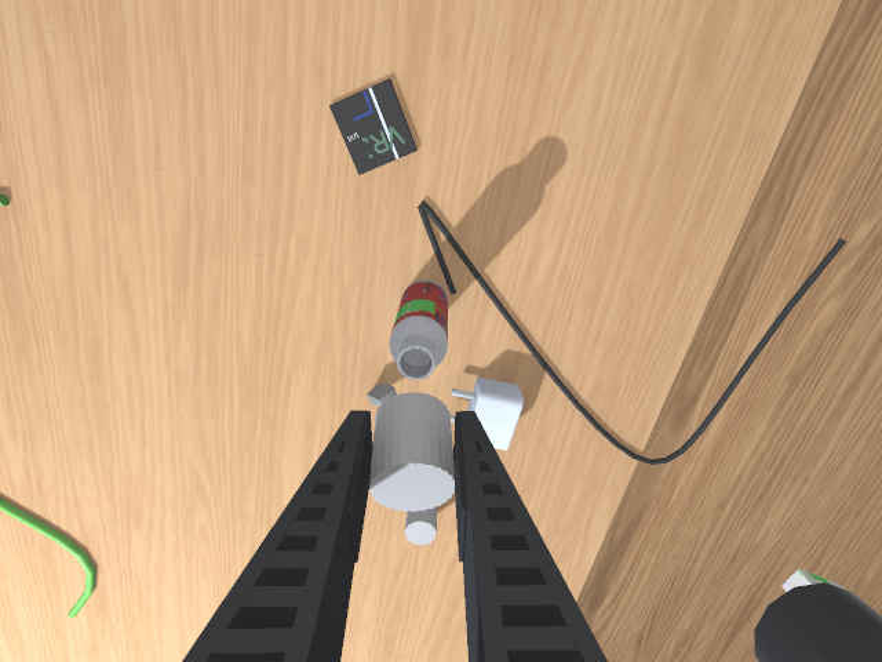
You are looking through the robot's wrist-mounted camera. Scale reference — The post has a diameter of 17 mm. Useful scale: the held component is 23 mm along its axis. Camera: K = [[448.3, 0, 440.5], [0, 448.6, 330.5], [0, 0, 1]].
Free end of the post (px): (415, 363)
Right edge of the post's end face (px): (435, 365)
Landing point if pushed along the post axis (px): (423, 335)
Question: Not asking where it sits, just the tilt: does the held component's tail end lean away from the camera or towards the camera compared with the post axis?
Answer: Away
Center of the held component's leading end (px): (412, 418)
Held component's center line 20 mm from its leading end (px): (412, 478)
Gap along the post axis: 62.3 mm
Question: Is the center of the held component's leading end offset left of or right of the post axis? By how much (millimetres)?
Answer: Right, 1.6 mm
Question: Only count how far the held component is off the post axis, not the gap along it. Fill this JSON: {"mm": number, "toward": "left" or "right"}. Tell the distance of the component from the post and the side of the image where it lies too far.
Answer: {"mm": 1.6, "toward": "right"}
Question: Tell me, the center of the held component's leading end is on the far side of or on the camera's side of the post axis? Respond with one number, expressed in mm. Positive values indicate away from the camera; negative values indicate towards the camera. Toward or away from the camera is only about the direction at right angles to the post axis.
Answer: -13.4
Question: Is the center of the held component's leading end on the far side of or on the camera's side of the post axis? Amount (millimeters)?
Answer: Camera's side, 13.4 mm
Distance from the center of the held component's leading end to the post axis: 13.5 mm
